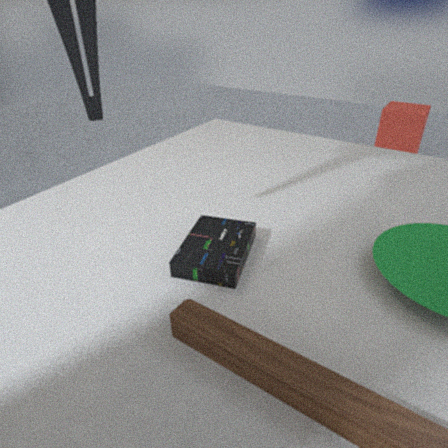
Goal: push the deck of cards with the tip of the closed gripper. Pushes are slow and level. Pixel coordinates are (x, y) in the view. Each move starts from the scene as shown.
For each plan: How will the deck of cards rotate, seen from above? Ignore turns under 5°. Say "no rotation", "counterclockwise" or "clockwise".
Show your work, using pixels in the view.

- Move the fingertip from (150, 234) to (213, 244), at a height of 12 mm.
Center of mass: (216, 247)
The line of the push goes through the center of mass.
That leaves almost no lever to turn it.
Answer: no rotation

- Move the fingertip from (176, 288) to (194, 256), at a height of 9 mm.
Center of mass: (216, 247)
Looking along the push, its line passes 17 mm left of the center of mass.
Pushing on the left turns it clockwise.
Answer: clockwise

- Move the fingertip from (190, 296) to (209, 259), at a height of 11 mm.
Center of mass: (216, 247)
The line of the push goes through the center of mass.
That leaves almost no lever to turn it.
Answer: no rotation

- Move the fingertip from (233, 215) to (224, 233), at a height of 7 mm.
Center of mass: (216, 247)
Looking along the push, its line passes 1 mm right of the center of mass.
That leaves almost no lever to turn it.
Answer: no rotation

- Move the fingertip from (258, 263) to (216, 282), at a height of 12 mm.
Center of mass: (216, 247)
Looking along the push, its line passes 48 mm left of the center of mass.
Pushing on the left turns it clockwise.
Answer: clockwise

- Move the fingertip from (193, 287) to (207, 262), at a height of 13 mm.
Center of mass: (216, 247)
The line of the push goes through the center of mass.
That leaves almost no lever to turn it.
Answer: no rotation
